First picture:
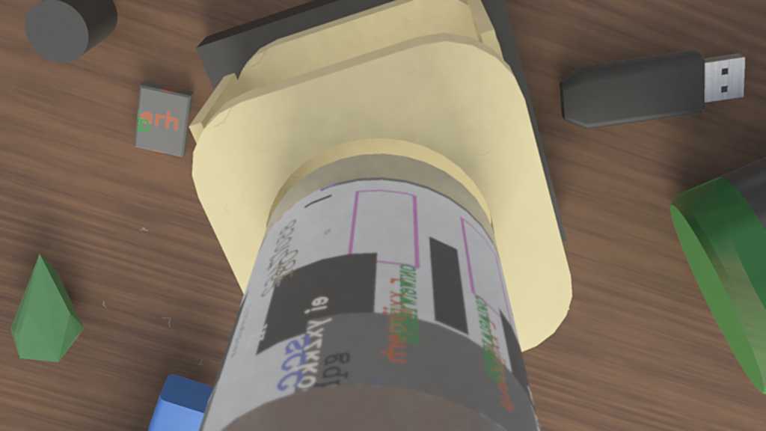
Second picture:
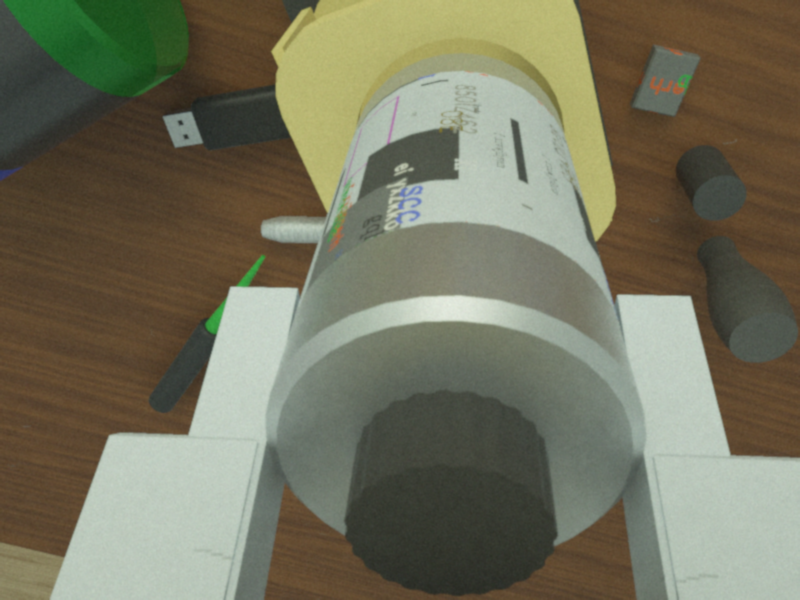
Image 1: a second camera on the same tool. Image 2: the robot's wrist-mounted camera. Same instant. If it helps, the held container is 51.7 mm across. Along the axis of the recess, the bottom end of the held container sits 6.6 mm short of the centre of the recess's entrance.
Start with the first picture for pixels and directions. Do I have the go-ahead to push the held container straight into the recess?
Yes. It's lined up and straight, so push it straight in.
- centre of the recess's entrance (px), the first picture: (379, 246)
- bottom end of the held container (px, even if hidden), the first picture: (379, 258)
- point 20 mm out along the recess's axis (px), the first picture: (377, 291)
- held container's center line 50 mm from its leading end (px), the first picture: (372, 404)
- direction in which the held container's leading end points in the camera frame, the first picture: [0.02, -0.44, 0.90]
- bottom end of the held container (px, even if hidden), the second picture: (457, 156)
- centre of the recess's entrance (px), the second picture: (458, 144)
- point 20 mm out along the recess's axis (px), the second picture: (457, 179)
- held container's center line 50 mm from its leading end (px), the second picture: (455, 268)
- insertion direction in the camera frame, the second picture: [0.08, -0.59, 0.81]
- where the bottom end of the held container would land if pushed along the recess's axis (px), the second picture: (457, 146)
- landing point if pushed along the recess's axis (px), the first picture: (380, 244)
